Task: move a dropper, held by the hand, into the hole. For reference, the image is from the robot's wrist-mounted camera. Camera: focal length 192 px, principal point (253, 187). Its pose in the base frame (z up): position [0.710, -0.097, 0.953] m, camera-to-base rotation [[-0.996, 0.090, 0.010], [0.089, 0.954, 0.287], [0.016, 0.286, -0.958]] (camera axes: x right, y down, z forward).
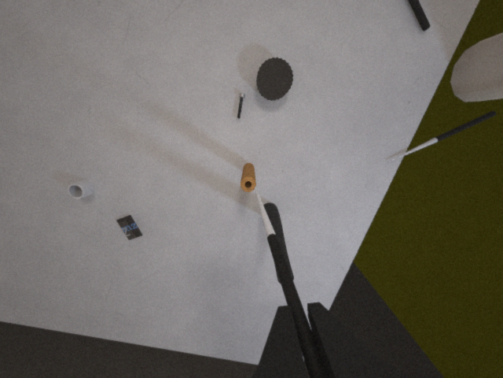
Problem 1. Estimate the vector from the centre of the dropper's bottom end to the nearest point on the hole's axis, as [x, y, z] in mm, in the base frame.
[5.5, -2.1, 0.0]
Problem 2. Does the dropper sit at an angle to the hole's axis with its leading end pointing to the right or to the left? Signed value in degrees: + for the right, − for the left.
-9
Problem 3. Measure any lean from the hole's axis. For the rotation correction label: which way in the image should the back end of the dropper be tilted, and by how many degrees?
Left, 9°
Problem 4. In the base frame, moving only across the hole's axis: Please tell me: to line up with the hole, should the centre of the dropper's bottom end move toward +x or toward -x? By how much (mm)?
+x, 5.5 mm
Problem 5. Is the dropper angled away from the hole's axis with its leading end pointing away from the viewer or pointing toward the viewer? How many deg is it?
Toward, 16°
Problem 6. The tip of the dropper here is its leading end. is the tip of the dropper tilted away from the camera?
no
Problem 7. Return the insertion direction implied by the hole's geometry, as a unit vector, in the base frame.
[0.00, 0.00, -1.00]
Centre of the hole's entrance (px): (248, 184)
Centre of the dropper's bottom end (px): (255, 187)
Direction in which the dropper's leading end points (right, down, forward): [-0.17, -0.53, 0.83]
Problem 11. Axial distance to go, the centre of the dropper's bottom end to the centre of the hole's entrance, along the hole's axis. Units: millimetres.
Unclear at this size: probably 0 to 15 mm. A closer look would help.
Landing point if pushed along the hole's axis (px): (254, 186)
